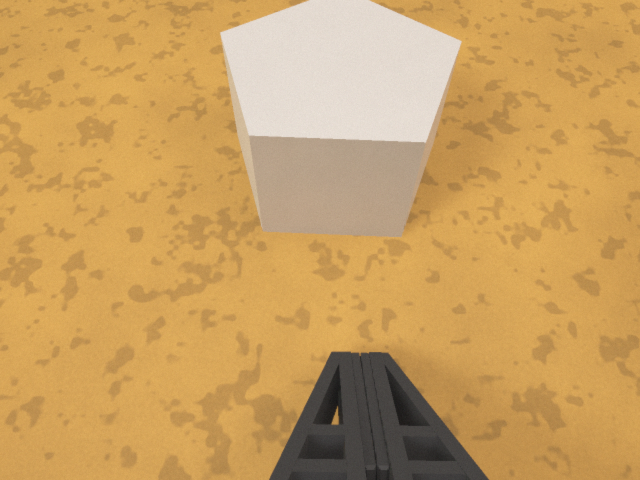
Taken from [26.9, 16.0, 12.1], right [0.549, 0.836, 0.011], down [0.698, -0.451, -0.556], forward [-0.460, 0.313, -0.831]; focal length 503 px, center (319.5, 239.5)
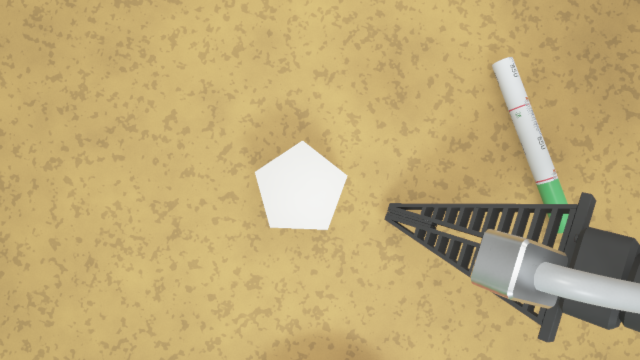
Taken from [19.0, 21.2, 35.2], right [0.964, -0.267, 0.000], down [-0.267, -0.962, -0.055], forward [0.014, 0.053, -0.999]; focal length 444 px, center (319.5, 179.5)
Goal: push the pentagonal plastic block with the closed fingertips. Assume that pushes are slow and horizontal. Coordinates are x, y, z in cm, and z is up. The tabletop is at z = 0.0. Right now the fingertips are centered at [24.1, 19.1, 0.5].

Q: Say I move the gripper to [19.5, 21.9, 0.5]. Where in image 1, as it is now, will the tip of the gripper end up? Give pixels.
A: [344, 194]

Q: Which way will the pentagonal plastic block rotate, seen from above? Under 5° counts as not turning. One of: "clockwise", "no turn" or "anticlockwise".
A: no turn
